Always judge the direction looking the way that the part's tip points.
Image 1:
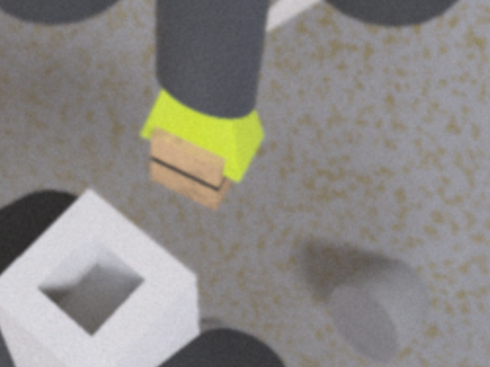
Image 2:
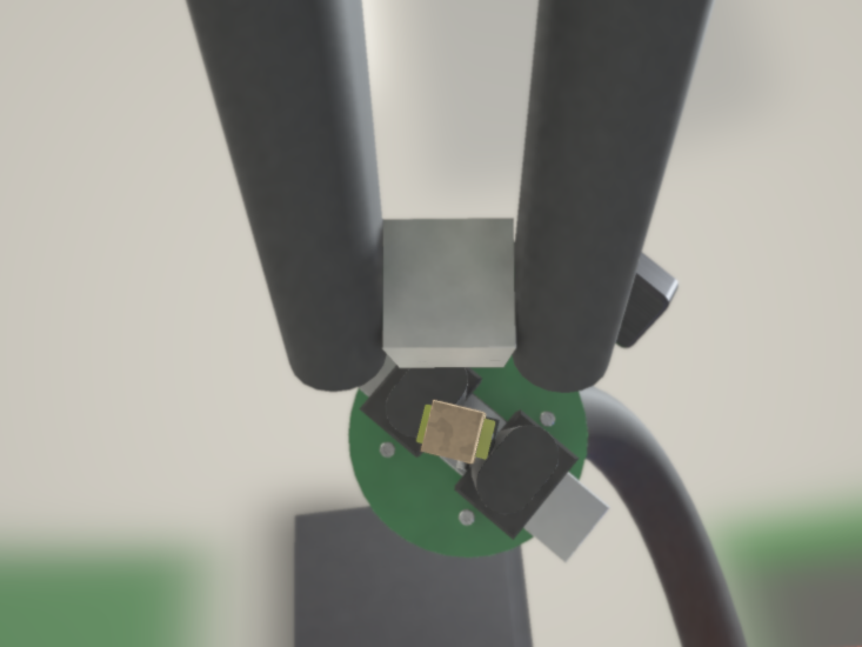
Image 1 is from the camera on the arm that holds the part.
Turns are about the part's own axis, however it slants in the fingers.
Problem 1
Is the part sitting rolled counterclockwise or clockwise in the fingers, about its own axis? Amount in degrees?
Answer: Clockwise, 26°
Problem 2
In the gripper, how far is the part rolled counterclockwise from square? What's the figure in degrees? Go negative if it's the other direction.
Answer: -26
